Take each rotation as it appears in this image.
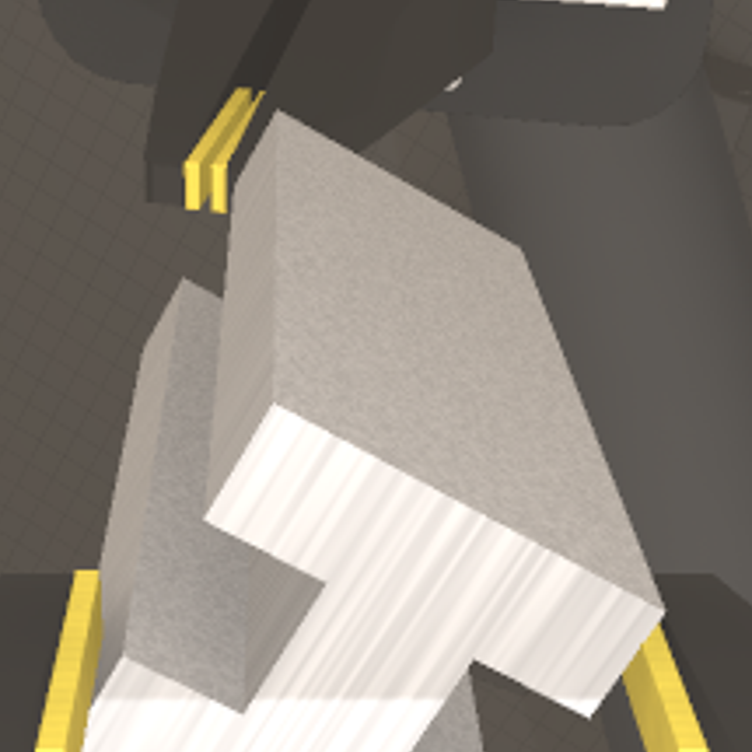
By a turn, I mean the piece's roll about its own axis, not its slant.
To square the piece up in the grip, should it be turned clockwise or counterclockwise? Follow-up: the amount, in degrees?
29° counterclockwise
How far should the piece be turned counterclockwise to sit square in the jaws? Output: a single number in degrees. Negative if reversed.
29
